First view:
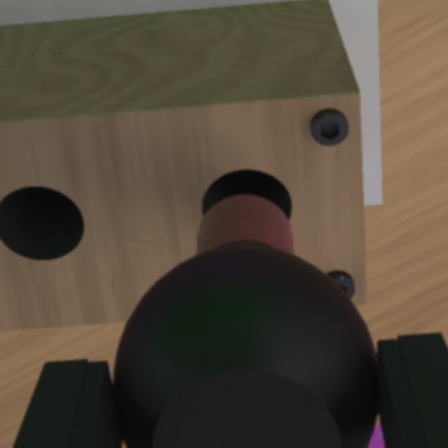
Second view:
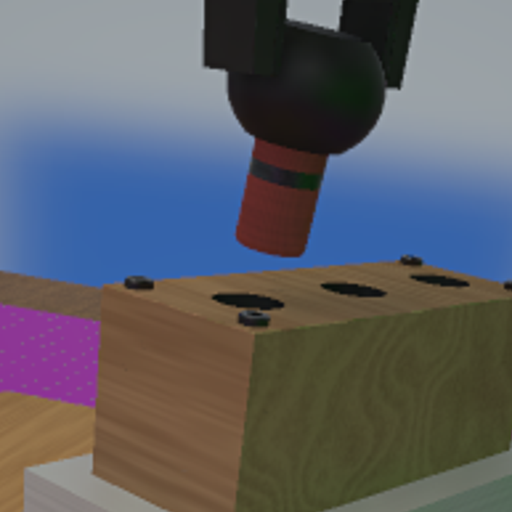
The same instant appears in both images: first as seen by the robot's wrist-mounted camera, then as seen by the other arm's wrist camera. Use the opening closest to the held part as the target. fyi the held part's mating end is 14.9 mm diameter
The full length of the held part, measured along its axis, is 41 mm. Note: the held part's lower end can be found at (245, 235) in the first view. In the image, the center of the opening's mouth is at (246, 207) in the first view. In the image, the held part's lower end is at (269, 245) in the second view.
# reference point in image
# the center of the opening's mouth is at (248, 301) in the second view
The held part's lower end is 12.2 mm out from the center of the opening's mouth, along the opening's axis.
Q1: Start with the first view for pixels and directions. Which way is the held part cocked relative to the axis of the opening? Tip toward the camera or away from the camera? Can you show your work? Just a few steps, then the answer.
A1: If it were straight, the held part would be seen about 39° from end-on
It's seen about 31° from end-on
Its tail end leans 39 - 31 = 8° toward the camera, so its tip points away from the camera
Answer: away
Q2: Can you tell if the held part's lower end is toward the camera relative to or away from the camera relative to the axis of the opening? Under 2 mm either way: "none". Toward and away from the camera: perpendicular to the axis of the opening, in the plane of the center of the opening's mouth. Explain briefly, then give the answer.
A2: The first view: tip at (245, 235), opening at (246, 207)
The second view: tip at (269, 245), opening at (248, 301)
Let g be the gap along the axis, d the offset away from the first view's camera, and s the offset to the right in the first view
s ≈ -0.5 mm
In the first view it looks 4.2 mm out along the axis: 0.6 g + 0.8 d = 4.2
In the second view it looks 11.5 mm out along the axis: 0.98 g + 0.14 d - 0.14 s = 11.5
Solving: g = 12.2 mm, d = -3.9 mm
Answer: toward
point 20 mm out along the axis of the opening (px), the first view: (249, 292)
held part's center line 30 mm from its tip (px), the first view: (246, 373)
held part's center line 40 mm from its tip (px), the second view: (317, 35)
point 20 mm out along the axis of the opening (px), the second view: (259, 203)
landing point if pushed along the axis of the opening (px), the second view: (262, 305)
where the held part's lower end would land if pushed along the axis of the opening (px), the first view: (243, 189)
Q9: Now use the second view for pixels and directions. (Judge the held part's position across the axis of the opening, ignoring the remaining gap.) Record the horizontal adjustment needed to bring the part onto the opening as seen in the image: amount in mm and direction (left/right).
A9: 3.1 mm left
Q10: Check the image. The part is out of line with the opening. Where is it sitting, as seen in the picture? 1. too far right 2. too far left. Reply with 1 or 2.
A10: 1
